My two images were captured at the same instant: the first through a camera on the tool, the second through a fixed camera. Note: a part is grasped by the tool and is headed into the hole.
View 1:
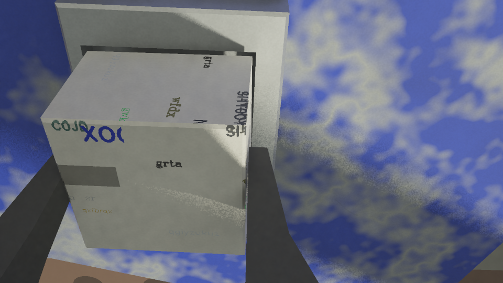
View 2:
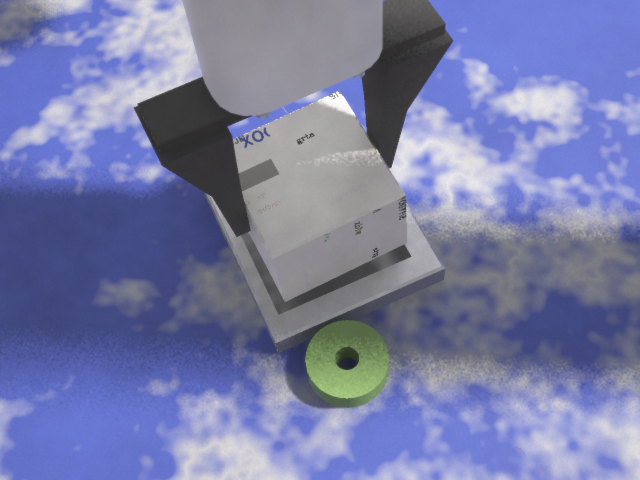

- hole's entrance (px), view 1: [174, 119]
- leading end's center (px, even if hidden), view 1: [177, 119]
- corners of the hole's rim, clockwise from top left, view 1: [80, 45], [256, 52], [249, 179], [108, 174]
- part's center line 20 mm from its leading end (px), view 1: [167, 153]
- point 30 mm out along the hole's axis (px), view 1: [161, 172]
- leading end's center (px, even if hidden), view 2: [317, 220]
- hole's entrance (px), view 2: [315, 228]
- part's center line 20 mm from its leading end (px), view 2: [312, 197]
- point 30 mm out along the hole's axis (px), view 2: [310, 191]
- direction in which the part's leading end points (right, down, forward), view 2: [0.09, 0.46, 0.88]
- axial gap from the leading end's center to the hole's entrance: 0.21 cm
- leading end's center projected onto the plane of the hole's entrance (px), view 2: [317, 223]
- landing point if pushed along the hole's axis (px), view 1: [178, 115]
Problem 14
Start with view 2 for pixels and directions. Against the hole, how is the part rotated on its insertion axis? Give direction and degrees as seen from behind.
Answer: Anticlockwise 2°
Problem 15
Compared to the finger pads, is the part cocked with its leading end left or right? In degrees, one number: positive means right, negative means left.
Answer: 2
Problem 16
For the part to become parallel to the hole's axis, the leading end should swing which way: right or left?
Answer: left
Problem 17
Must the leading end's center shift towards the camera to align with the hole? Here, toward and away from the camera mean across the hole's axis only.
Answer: yes
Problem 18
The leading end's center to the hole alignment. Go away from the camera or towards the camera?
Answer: towards
